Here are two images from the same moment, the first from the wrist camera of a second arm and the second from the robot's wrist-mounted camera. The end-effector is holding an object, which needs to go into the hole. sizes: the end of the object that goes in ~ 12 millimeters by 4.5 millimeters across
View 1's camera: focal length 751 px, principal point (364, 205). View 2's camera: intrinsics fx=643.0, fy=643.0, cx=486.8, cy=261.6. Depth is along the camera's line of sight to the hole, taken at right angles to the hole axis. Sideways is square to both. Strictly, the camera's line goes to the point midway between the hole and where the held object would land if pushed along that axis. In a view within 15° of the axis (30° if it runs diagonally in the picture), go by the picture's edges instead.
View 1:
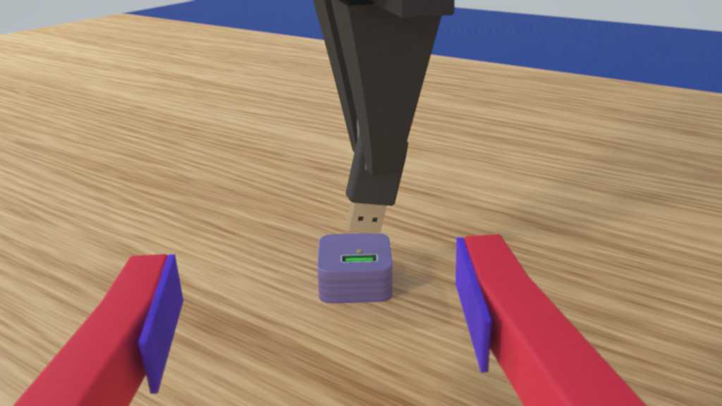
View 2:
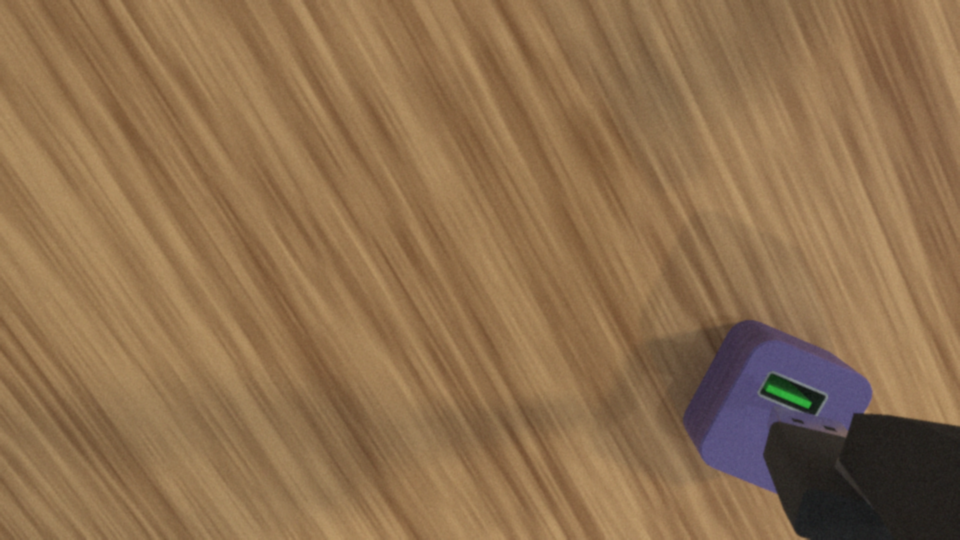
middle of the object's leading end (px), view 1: (362, 230)
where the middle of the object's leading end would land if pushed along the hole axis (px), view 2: (780, 400)
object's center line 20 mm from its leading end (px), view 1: (374, 179)
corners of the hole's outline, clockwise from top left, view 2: (770, 372), (826, 395), (814, 416), (758, 393)
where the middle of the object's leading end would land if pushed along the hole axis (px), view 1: (363, 255)
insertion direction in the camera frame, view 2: [0.03, -0.23, 0.97]
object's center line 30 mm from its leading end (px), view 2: (851, 507)

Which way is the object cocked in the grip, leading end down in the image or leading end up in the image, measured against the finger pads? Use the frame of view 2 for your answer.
down
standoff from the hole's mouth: 10.0 mm

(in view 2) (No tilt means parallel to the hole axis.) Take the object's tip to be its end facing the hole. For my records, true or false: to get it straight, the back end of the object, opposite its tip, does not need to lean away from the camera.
False

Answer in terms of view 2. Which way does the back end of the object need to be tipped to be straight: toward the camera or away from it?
The back end needs to be tipped away from the camera.
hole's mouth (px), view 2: (792, 394)
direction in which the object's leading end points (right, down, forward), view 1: [-0.21, 0.90, 0.38]
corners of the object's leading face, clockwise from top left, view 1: (345, 226), (376, 229), (380, 234), (348, 232)

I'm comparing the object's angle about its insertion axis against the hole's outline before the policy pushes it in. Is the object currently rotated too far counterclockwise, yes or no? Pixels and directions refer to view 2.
Yes.
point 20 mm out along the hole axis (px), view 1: (357, 207)
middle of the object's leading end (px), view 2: (803, 424)
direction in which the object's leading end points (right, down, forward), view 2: [0.25, -0.15, 0.96]
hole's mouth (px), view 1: (359, 258)

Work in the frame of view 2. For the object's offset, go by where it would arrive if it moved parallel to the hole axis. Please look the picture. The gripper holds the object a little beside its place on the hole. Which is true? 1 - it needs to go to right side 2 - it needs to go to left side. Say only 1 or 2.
1

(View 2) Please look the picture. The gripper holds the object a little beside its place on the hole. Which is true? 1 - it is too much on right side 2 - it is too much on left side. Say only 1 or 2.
2

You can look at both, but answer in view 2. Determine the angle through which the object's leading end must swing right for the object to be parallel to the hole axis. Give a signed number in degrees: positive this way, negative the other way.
-6
